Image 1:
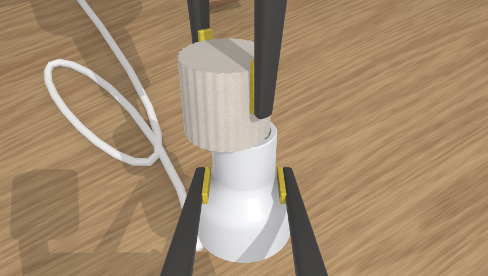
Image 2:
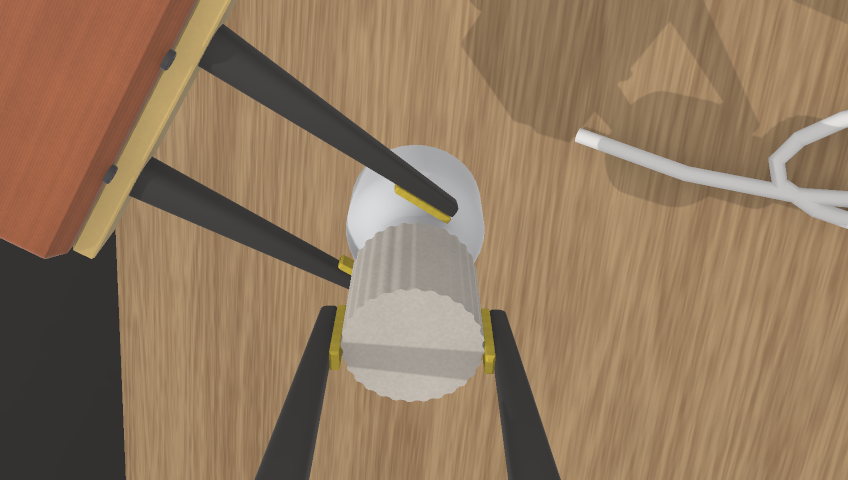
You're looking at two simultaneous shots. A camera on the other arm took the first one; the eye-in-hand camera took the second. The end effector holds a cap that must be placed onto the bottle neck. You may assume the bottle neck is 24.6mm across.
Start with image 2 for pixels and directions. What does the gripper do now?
Move the cap 7 mm to the far side. Then slide it straight on.
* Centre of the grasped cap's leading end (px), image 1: (227, 127)
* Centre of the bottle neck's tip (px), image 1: (244, 129)
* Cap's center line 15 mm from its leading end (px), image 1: (226, 90)
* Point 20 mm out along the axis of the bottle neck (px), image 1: (244, 80)
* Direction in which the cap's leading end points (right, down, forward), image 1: [0.00, 0.84, 0.54]
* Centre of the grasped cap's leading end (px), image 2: (414, 276)
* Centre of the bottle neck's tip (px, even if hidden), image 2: (413, 293)
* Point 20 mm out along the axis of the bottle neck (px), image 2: (412, 342)
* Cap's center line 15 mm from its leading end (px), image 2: (413, 312)
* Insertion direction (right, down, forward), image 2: [0.00, -0.50, 0.86]
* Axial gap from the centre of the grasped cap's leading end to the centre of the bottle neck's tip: 3 mm
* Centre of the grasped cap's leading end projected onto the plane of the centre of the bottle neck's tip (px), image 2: (414, 269)
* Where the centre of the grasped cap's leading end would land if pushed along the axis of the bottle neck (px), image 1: (227, 135)

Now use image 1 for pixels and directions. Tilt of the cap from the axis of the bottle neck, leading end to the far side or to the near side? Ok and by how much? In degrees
0°
